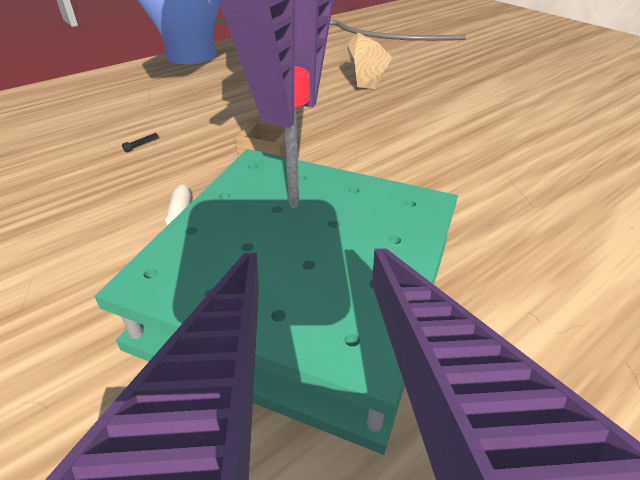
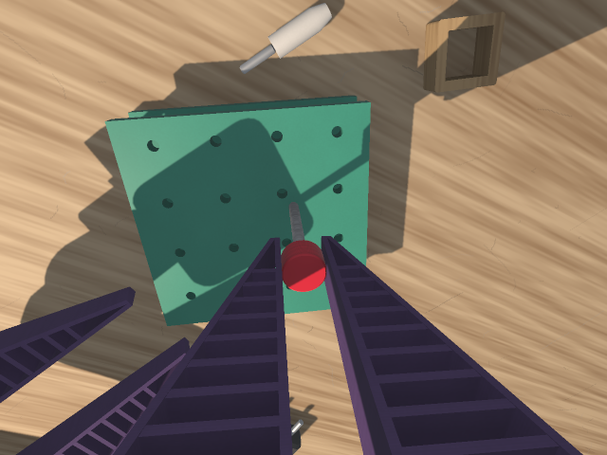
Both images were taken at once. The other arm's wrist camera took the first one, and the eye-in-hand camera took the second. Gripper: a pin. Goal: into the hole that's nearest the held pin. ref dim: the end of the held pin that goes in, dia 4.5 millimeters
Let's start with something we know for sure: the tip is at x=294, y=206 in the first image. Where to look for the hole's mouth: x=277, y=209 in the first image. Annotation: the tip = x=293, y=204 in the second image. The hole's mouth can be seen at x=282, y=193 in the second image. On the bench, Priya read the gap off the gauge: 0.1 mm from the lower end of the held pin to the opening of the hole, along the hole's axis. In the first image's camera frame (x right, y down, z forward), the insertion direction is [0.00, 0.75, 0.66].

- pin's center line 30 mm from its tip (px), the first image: x=291, y=144
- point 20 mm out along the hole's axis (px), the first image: x=274, y=169
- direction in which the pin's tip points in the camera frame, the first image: [0.00, 0.75, 0.66]
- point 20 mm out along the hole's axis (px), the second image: x=283, y=210
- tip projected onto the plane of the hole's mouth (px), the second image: x=293, y=204
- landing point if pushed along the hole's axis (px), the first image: x=294, y=206

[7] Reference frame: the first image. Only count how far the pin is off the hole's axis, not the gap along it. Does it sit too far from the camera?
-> Yes.

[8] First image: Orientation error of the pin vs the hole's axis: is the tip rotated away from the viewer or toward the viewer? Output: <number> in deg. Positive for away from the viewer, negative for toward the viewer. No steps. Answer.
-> 0

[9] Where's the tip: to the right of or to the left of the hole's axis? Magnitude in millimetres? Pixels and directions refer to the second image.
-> right, 4.4 mm

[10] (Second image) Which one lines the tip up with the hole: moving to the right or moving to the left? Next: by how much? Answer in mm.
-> left, 4.4 mm
